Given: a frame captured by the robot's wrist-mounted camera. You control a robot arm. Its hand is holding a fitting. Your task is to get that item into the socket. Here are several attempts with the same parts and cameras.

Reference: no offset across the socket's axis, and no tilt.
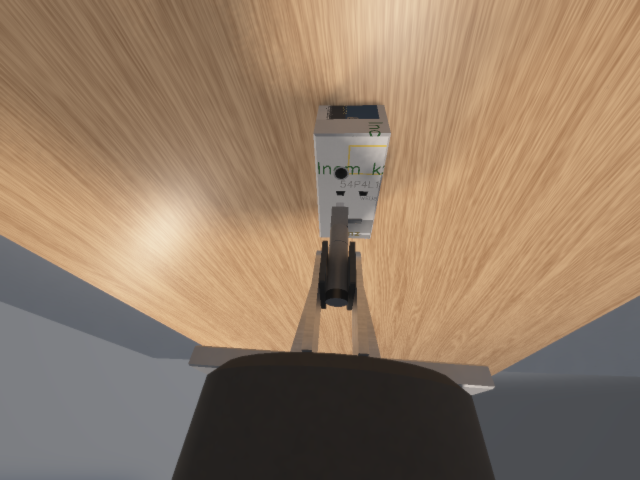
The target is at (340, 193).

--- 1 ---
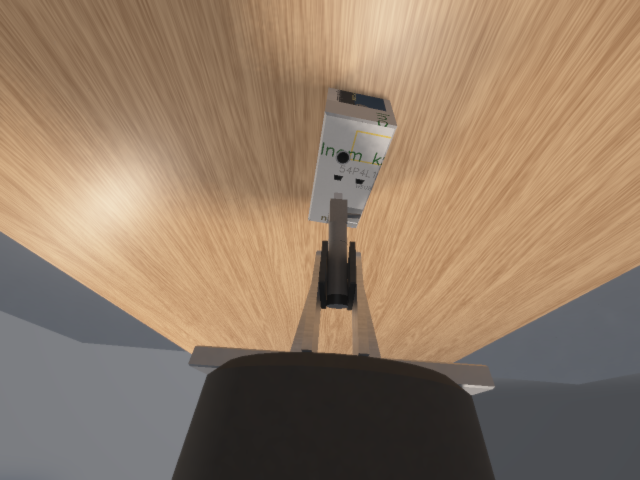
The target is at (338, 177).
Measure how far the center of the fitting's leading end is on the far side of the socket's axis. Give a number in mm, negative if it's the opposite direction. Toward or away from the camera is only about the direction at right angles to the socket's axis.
-3.3

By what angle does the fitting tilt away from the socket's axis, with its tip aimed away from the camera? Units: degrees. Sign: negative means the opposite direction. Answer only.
-11
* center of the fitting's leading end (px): (337, 194)

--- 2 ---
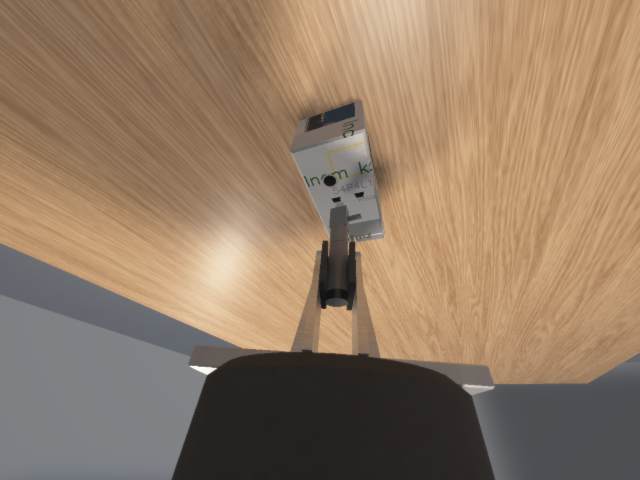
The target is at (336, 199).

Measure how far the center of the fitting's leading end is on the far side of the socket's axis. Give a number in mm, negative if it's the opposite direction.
-0.5

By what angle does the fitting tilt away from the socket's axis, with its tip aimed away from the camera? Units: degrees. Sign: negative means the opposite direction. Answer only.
0
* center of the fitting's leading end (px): (340, 203)

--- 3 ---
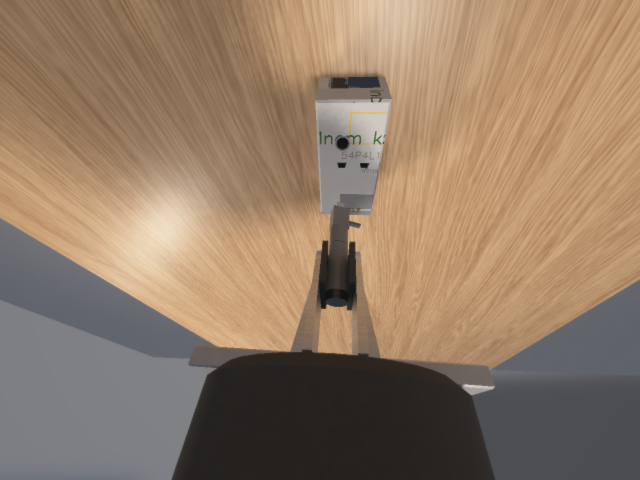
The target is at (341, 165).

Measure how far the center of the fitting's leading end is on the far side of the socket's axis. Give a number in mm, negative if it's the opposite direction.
9.2

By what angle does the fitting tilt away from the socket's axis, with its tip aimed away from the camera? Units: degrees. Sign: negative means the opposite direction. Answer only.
0
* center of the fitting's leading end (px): (340, 203)

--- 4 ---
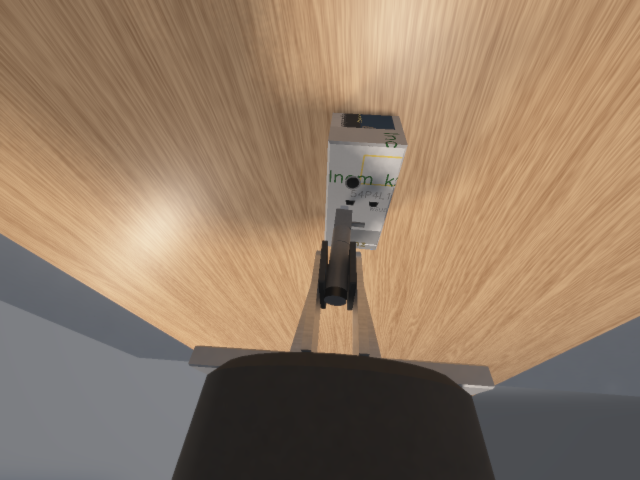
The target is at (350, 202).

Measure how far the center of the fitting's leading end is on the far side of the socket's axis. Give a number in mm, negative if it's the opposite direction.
0.9

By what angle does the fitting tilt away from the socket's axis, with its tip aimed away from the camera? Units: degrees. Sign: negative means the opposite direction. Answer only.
2
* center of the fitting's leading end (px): (344, 207)

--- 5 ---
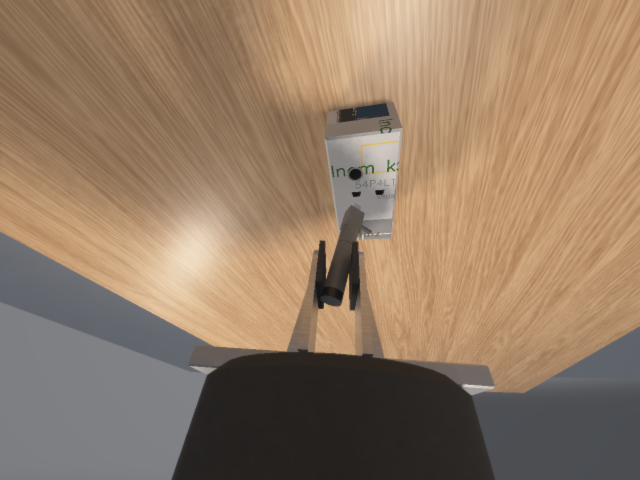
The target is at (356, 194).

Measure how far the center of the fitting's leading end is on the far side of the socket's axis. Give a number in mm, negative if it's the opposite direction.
0.1
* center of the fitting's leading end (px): (356, 205)

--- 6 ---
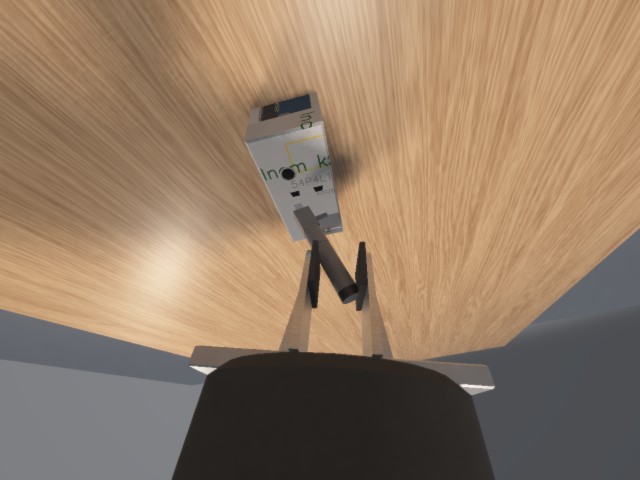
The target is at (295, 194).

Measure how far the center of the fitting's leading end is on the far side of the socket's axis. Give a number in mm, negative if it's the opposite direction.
1.9

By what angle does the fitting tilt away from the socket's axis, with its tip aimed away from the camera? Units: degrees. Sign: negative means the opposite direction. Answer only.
-1
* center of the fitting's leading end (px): (297, 205)

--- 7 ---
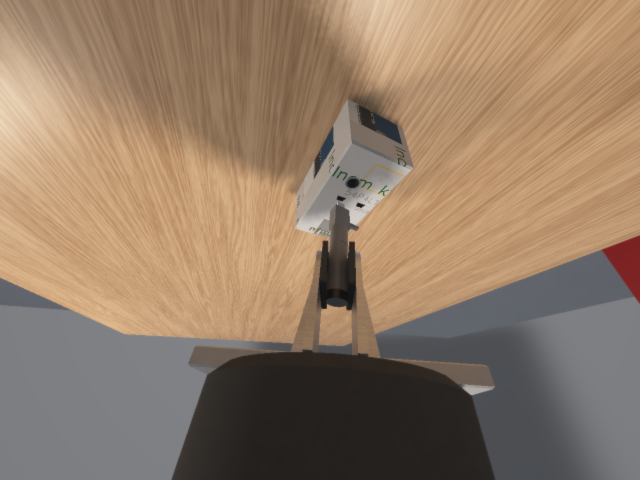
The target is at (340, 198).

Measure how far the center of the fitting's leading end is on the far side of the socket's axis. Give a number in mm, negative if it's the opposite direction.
-1.2

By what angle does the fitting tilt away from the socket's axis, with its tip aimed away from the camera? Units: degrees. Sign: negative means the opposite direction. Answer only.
8
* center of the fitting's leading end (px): (340, 203)
